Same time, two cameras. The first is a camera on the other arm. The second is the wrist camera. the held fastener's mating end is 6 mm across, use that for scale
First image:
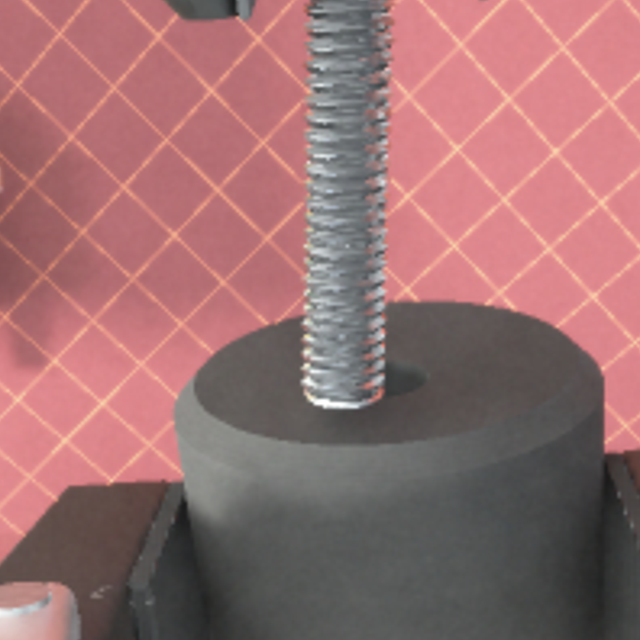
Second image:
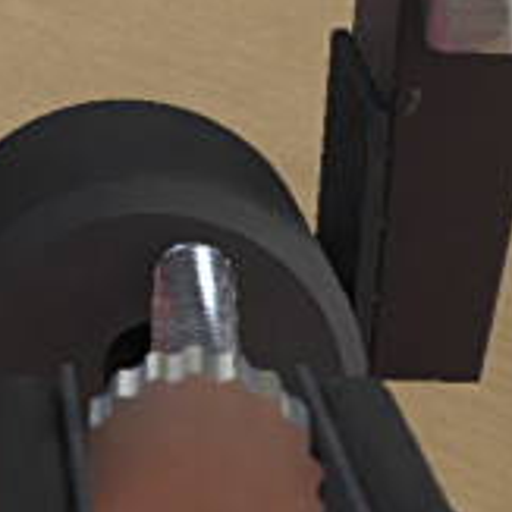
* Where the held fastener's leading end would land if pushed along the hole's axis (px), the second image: [190, 269]
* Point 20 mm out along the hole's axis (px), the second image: [180, 485]
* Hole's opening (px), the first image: [381, 379]
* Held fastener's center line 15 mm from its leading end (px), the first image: [346, 185]

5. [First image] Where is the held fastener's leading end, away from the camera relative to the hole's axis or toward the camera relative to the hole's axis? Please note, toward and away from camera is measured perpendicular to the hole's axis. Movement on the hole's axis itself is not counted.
Toward

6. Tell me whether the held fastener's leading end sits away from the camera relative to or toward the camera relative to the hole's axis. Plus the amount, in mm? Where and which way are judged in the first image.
Toward, 7.9 mm
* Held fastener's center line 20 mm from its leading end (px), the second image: [195, 381]
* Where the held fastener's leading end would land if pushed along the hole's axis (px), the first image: [345, 422]

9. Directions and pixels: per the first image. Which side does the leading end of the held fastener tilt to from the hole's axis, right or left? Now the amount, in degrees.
Left, 6°

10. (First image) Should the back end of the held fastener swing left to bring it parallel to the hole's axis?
Yes
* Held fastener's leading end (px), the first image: [343, 394]
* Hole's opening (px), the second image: [152, 369]

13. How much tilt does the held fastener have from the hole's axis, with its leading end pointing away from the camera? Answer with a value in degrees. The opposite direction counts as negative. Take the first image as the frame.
1
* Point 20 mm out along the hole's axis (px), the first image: [358, 111]
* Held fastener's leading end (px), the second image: [194, 279]
